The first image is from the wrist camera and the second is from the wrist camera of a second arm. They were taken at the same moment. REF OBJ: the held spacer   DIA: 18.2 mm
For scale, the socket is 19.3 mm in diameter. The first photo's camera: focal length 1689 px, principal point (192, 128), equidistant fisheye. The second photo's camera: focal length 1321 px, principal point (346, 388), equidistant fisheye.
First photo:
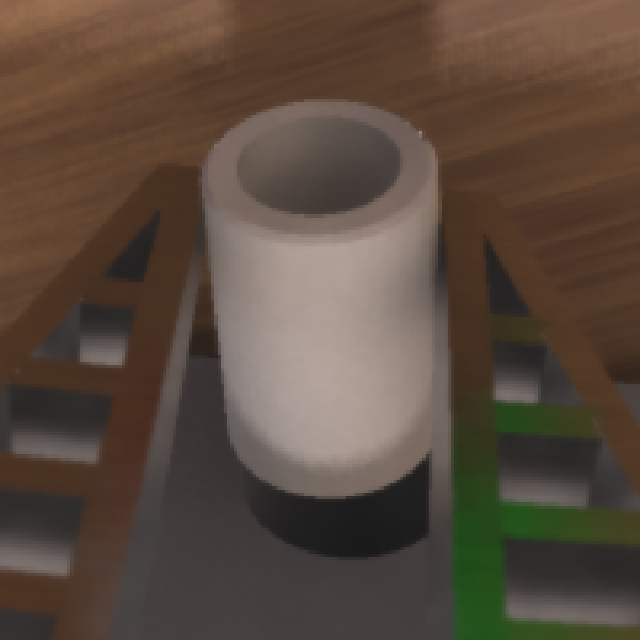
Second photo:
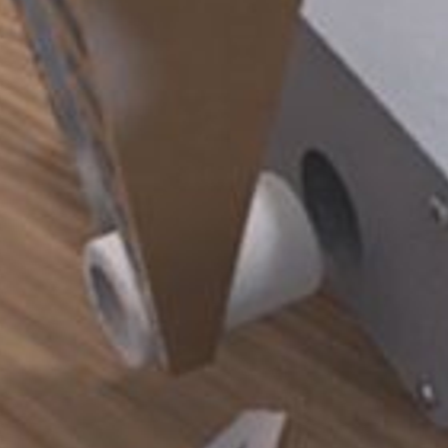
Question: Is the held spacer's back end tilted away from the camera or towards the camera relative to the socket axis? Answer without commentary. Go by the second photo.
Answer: Towards
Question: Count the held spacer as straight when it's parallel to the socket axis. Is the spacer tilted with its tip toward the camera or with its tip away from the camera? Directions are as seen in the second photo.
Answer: It's tilted 4.8° with its tip away from the camera.
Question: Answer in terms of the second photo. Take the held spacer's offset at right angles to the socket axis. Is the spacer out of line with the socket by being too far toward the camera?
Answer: Yes
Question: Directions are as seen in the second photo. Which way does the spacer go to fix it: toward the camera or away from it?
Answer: Away from the camera, 2 mm.
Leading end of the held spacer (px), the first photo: (333, 419)
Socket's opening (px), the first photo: (347, 479)
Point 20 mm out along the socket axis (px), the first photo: (360, 308)
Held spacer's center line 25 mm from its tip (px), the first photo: (320, 191)
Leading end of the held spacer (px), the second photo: (286, 233)
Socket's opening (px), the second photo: (330, 211)
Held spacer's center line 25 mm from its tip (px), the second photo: (128, 299)
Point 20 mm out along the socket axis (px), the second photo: (203, 258)
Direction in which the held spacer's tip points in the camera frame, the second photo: [0.84, -0.40, 0.37]
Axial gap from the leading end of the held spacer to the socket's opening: 8 mm
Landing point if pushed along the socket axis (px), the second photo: (336, 215)
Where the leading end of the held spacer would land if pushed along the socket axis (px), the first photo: (328, 482)
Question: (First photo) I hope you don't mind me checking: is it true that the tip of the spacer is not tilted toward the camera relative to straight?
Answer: Yes
